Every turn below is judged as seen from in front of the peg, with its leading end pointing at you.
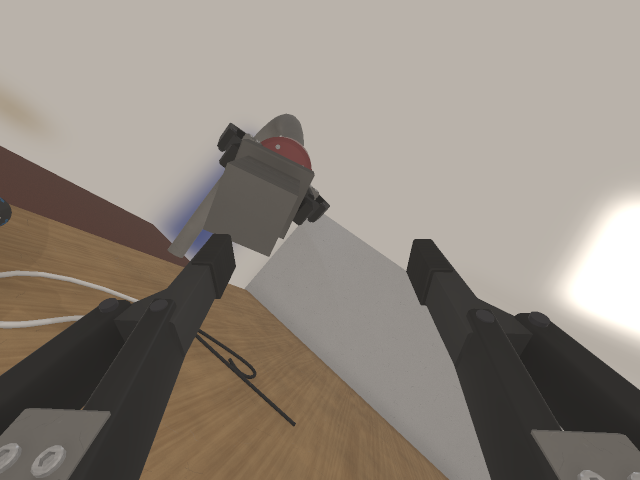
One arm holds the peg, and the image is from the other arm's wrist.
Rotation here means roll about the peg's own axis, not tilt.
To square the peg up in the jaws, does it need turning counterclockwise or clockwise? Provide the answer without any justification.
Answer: Clockwise
